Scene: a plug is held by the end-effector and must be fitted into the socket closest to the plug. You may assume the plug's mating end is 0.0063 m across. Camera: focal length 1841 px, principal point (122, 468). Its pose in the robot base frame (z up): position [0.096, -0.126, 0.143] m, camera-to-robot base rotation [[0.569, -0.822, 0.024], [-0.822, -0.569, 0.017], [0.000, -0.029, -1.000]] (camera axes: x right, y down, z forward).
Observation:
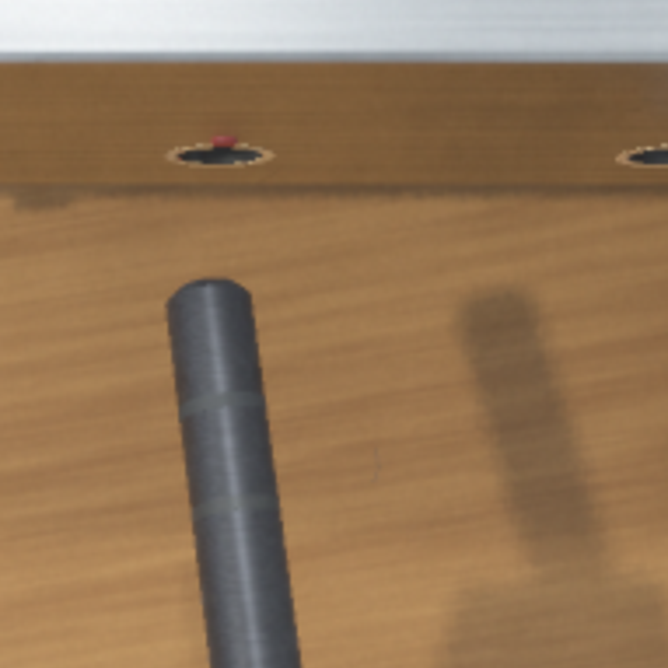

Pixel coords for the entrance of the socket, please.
(219, 155)
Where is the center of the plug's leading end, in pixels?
(206, 288)
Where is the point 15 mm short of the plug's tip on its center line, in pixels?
(232, 486)
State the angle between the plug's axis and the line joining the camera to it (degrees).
70
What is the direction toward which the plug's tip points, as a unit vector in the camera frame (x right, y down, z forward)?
[-0.11, -0.96, 0.26]
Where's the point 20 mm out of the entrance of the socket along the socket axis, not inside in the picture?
(220, 411)
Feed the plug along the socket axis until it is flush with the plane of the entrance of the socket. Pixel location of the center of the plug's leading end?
(206, 131)
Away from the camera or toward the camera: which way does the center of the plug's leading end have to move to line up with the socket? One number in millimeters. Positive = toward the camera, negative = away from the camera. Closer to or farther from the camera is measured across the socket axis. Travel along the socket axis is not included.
-8.8
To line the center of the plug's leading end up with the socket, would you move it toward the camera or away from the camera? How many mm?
8.8 mm away
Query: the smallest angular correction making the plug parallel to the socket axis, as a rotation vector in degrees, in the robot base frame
[8, -11, -6]
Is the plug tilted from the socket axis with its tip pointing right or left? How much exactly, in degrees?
7 degrees left
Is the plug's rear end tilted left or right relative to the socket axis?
right
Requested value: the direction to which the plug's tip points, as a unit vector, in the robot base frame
[0.73, 0.64, -0.24]
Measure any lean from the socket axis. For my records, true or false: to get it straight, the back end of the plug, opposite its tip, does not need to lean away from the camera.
False
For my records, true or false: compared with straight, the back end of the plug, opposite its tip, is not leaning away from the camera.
True
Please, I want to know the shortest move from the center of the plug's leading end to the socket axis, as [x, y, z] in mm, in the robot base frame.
[0.8, -1.2, -8.7]
